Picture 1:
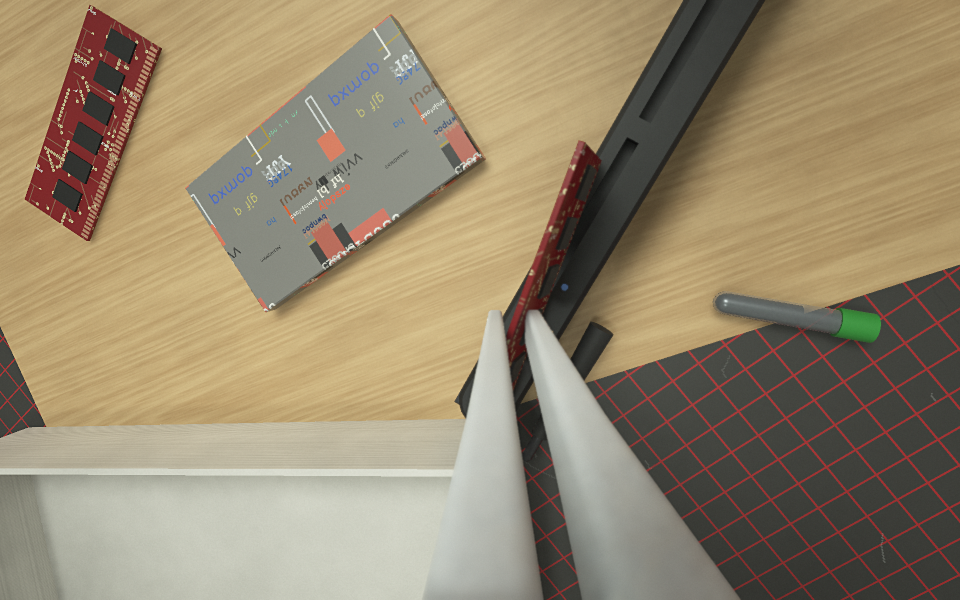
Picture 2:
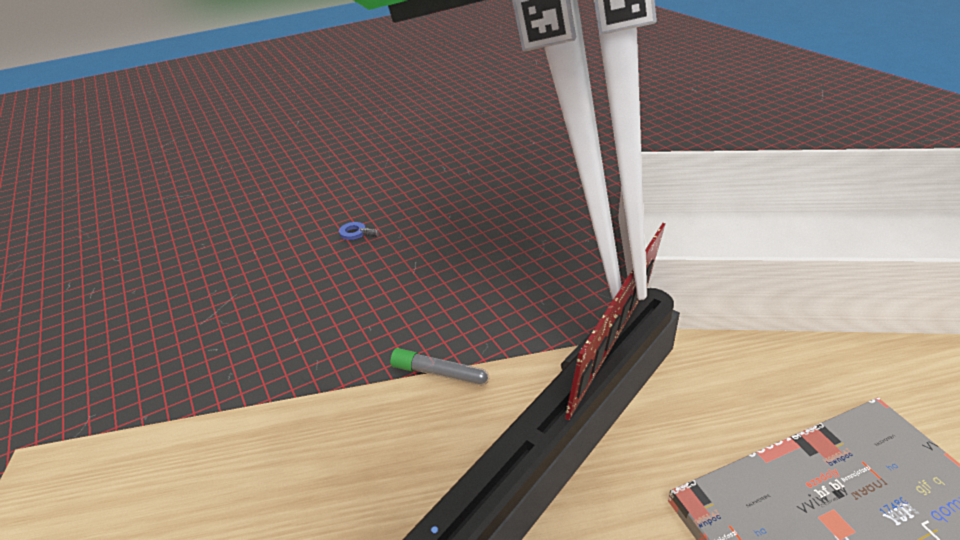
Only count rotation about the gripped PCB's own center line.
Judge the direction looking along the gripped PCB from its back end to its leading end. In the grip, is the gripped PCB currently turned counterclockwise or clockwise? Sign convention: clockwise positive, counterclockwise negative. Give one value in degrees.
20

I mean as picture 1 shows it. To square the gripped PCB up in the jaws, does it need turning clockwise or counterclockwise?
counterclockwise
